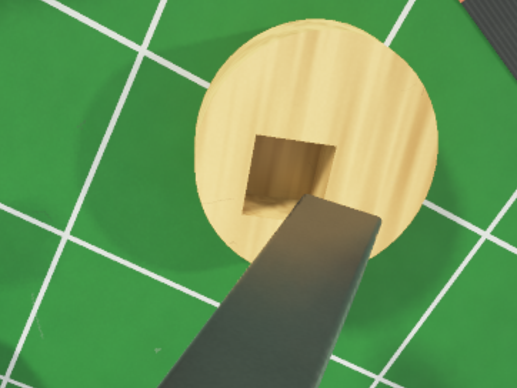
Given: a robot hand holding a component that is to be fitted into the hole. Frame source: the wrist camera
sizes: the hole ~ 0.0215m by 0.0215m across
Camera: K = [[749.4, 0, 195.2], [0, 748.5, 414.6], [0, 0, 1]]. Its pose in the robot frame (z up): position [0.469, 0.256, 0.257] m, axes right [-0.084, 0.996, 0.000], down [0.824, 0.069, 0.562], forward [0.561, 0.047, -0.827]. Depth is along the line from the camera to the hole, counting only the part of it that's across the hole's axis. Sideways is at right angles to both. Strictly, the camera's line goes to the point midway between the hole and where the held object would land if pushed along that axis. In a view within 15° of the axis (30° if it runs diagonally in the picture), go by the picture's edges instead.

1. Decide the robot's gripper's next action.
Swing the component's tail end 16.3° right and 9.6° to the far side, pivoting on its leading end. Turn it 4.0° counterclockwise, as seen from its tail end. Move the component 4.5 mm left and 9.6 mm to the near side. Then slide it straight in.
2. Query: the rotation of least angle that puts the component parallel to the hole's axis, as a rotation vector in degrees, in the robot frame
[-19, 0, 0]
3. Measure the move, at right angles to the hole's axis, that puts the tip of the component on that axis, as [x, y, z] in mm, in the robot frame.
[-6.3, -8.5, 0.0]
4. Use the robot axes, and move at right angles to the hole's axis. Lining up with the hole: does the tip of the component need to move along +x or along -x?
-x
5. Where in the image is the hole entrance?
(287, 181)
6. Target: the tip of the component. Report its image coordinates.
(330, 244)
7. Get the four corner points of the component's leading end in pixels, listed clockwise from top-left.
(303, 192), (383, 218), (356, 293), (280, 268)
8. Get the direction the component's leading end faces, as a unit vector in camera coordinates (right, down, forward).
[0.32, -0.51, 0.80]
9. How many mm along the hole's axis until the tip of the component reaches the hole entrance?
27.5 mm
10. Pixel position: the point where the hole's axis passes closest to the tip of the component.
(299, 216)
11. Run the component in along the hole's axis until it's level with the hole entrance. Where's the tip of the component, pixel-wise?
(315, 206)
